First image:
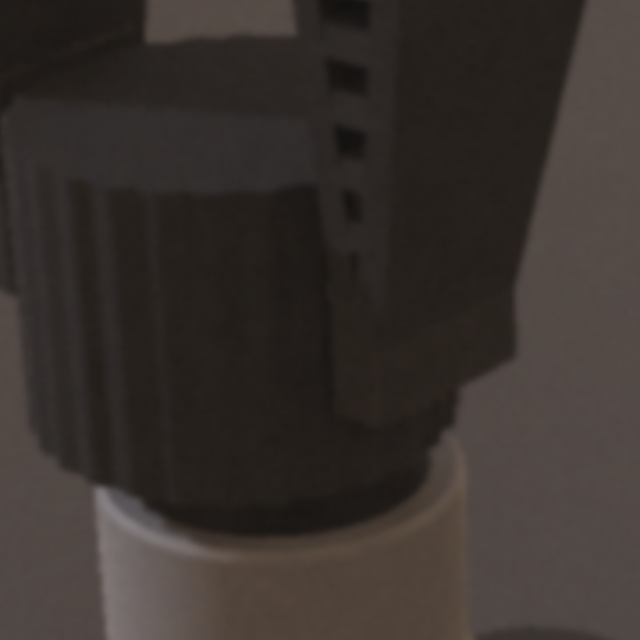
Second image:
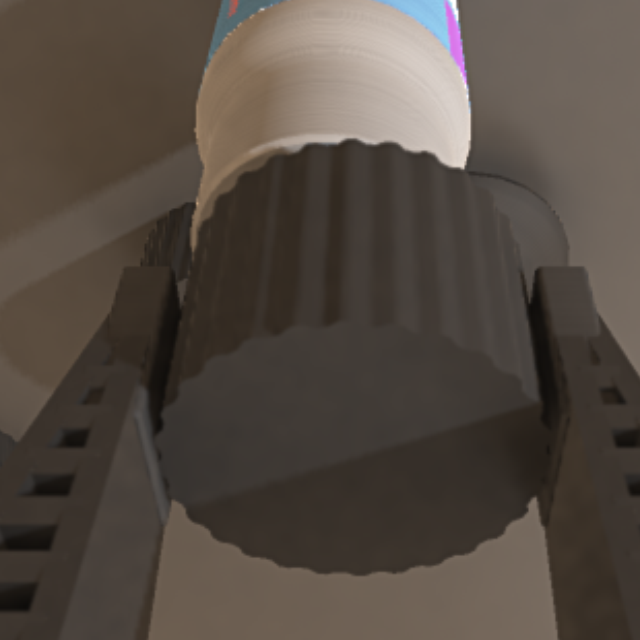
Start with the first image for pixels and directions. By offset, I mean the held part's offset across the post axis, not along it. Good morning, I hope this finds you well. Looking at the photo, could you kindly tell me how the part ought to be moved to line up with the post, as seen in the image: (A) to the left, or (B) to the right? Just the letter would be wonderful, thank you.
B
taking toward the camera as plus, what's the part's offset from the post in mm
-2.8 mm
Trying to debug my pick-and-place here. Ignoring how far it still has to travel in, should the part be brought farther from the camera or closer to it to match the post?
Closer
